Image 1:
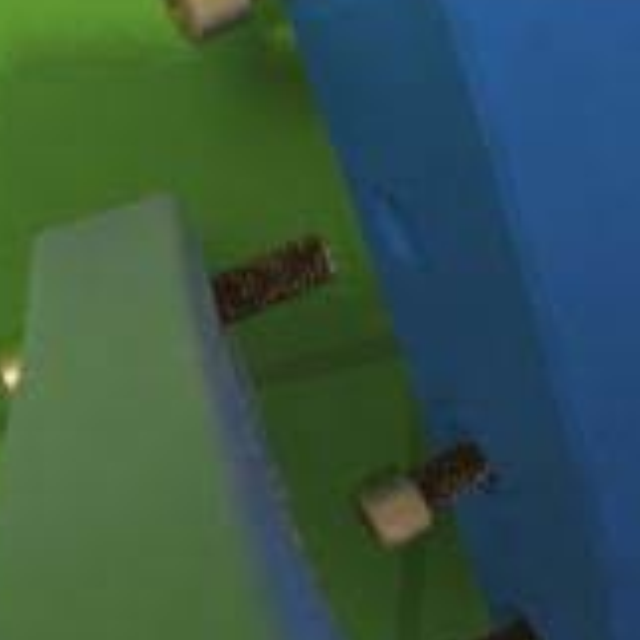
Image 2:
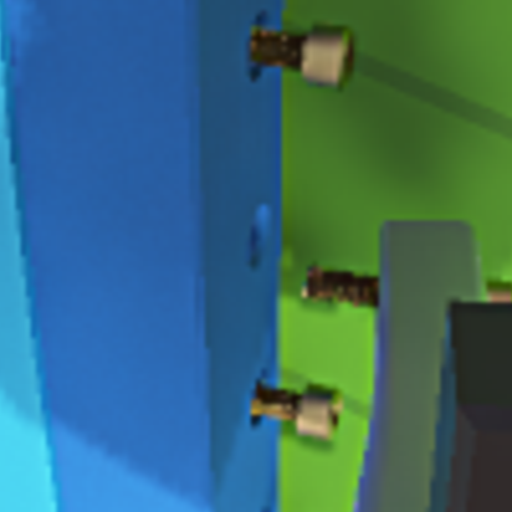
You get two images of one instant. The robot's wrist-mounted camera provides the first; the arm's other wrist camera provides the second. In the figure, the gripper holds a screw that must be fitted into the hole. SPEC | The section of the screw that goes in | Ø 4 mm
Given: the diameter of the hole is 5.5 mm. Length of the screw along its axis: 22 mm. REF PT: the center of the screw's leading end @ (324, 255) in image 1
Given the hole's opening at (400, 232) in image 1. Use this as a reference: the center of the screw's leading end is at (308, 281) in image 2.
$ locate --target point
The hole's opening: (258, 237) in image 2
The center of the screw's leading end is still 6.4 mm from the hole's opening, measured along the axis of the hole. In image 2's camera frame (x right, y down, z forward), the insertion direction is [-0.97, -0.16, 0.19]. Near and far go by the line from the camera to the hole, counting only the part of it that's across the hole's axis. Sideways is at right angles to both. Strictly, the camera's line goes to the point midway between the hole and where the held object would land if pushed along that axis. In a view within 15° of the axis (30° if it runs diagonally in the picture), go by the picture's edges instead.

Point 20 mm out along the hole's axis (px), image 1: (138, 363)
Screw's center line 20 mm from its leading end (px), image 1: (36, 374)
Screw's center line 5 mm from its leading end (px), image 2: (354, 288)
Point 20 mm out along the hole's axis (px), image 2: (439, 268)
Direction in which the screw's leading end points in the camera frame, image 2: [-0.98, -0.13, 0.12]
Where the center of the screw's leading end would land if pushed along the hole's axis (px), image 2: (251, 271)
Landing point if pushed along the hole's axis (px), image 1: (407, 210)
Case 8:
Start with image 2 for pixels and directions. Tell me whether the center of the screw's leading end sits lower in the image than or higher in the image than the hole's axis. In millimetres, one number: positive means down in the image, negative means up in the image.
4
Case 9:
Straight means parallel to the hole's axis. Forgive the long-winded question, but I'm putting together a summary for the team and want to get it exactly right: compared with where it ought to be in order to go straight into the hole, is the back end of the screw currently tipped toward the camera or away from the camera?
Away
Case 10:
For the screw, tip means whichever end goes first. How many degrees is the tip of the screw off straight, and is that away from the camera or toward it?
4°, toward the camera
